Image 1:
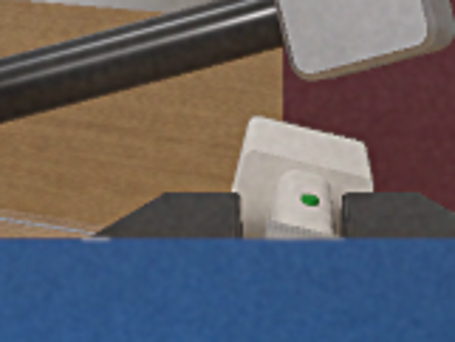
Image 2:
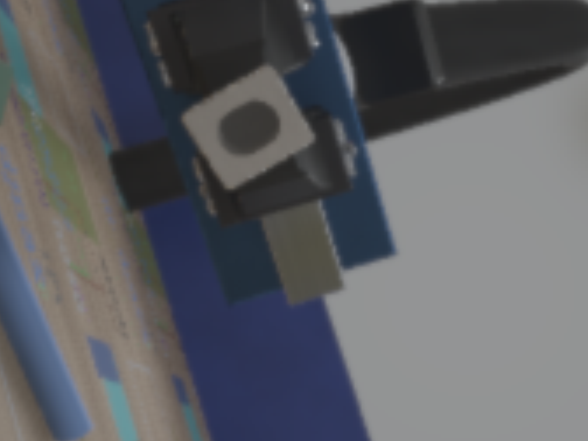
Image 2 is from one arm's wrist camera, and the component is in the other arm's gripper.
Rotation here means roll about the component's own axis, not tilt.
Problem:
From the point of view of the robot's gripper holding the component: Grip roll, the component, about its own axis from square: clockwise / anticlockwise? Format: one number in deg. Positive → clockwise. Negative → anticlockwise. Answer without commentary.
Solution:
14
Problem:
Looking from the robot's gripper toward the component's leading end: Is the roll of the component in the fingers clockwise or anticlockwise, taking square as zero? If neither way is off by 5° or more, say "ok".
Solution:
Clockwise
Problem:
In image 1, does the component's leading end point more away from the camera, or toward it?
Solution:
Away
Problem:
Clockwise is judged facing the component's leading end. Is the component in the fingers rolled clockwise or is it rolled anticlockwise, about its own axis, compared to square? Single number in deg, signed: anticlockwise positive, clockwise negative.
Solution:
14
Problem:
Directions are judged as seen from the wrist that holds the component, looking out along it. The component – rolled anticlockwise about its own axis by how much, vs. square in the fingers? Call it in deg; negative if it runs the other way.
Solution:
-14
